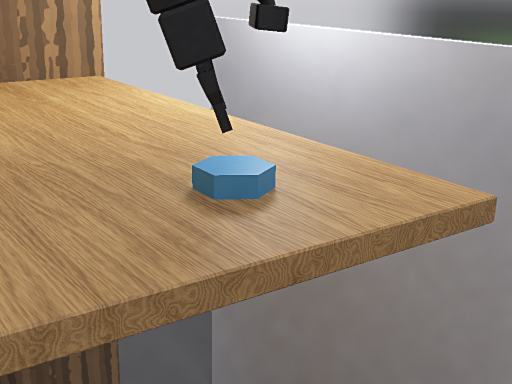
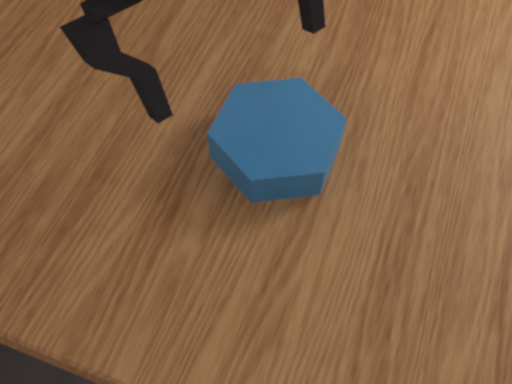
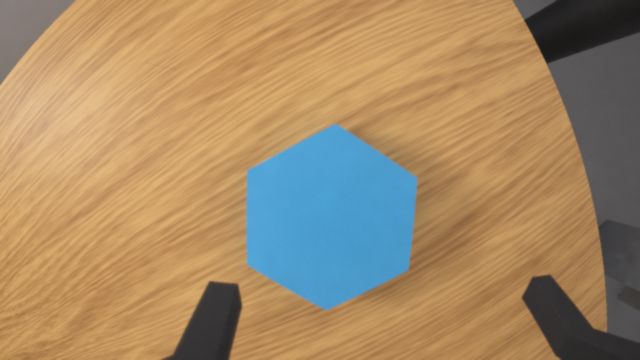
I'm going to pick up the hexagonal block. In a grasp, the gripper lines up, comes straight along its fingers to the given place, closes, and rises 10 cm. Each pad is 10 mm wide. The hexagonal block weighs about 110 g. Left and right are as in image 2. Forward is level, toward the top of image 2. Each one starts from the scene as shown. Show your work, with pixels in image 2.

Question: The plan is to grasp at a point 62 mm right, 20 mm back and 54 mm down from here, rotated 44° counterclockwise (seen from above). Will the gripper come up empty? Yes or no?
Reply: Open fingertips: (343, 228) and (350, 100)
Their height above the table: 22 mm
Way in: clear.
The fingers overlap it by 5 mm from their tips.
They only catch its edge, so the first finger pushes it aside.
Answer: Yes

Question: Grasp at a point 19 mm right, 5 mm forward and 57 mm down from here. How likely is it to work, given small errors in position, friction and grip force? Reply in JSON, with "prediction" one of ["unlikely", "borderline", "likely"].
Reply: Open fingertips: (213, 168) and (329, 94)
Their height above the table: 19 mm
Way in: clear.
The fingers overlap it by 8 mm from their tips.
Width at the pads: 73 mm
Once gripped, the pads press on it head-on.
Weight: about 110 g
Center of mass: (276, 138)
The pads can hold that.
Answer: {"prediction": "likely"}

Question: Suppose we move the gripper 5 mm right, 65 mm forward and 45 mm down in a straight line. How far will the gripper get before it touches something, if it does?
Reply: Path of the gripper's tip: (241, 69) to (251, 45)
Height above the table: 76 mm to 31 mm
Nothing is in the way.
Answer: All the way

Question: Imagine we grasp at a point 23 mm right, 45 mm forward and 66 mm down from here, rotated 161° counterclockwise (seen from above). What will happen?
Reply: Open fingertips: (211, 107) and (342, 74)
Their height above the table: 10 mm
Way in: clear.
The fingers overlap it by 17 mm from their tips.
They only catch its edge, so the first finger pushes it aside.
Answer: A finger catches its edge, and pushes it aside.

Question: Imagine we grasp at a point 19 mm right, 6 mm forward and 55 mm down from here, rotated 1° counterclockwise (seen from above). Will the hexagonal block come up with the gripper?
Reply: Open fingertips: (214, 165) and (328, 89)
Their height above the table: 21 mm
Way in: clear.
The fingers overlap it by 6 mm from their tips.
Width at the pads: 74 mm
Once gripped, the pads press on it head-on.
Weight: about 110 g
Center of mass: (276, 138)
The pads can hold that.
Answer: Yes.
